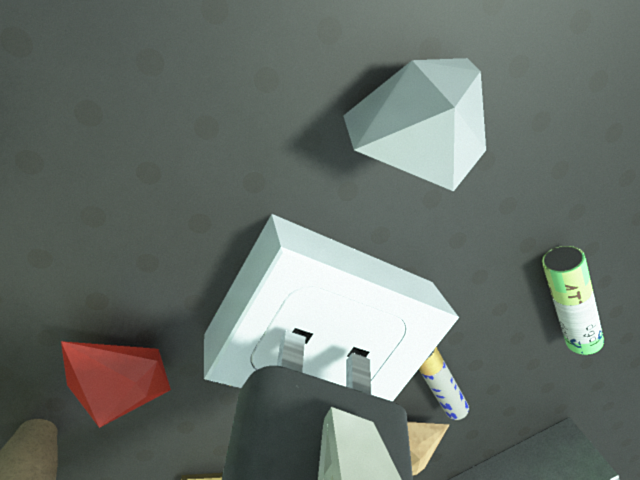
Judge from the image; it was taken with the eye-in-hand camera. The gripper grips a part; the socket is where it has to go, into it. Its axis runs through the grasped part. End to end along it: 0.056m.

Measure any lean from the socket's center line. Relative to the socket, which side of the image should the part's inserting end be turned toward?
Left

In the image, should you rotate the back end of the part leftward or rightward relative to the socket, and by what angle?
Rightward, 17°

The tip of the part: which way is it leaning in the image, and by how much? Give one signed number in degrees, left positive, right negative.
-17°

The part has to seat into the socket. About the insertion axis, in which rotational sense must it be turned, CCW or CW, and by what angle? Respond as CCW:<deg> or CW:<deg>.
CW:6

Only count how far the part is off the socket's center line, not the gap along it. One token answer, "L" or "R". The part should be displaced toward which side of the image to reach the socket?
R

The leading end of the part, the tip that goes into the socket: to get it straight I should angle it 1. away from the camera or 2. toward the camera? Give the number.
1

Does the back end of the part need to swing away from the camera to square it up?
No

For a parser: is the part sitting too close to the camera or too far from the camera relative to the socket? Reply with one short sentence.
It is too close to the camera.

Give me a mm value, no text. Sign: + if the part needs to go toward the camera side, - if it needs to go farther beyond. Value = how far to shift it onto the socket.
-4.8

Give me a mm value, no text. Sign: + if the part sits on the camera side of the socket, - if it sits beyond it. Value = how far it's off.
4.8
